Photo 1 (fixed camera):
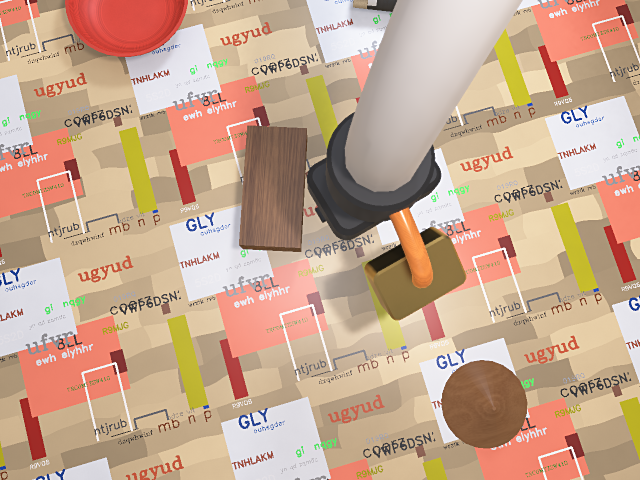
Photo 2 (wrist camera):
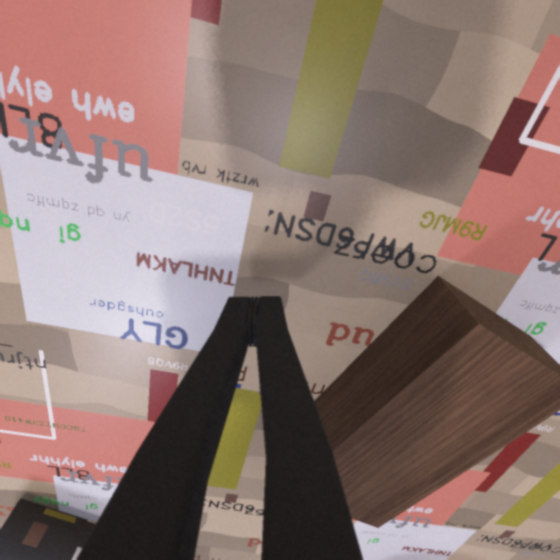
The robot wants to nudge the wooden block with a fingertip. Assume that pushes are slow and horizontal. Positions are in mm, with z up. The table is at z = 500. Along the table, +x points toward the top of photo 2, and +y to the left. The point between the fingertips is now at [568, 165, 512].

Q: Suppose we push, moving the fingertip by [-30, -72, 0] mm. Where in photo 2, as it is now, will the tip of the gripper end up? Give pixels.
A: [444, 372]

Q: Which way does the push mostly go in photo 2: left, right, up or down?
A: right

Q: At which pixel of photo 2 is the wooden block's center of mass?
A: [404, 416]

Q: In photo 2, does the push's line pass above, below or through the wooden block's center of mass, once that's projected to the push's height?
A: Above it

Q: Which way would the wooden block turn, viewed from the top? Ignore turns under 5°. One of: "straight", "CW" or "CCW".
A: CW

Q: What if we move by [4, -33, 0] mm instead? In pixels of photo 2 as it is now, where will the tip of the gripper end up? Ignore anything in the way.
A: [352, 299]
